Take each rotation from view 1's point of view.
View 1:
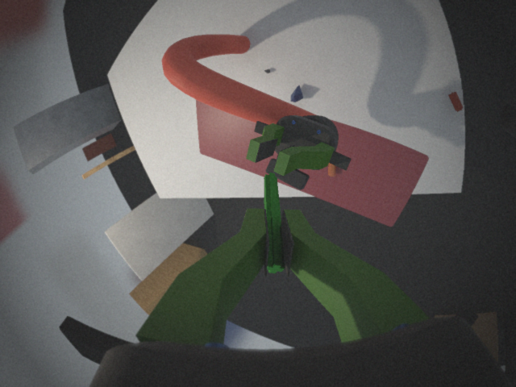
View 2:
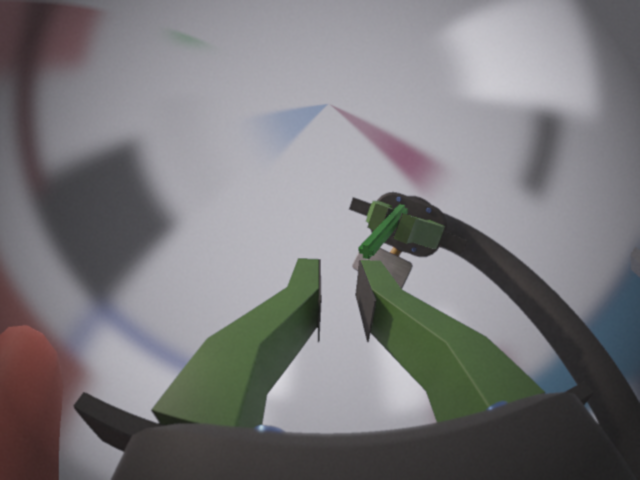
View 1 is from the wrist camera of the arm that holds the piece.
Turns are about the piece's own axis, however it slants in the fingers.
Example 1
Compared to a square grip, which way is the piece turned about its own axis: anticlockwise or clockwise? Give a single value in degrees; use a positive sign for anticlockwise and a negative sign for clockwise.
-14
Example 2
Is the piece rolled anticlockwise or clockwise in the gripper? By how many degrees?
clockwise, 14°
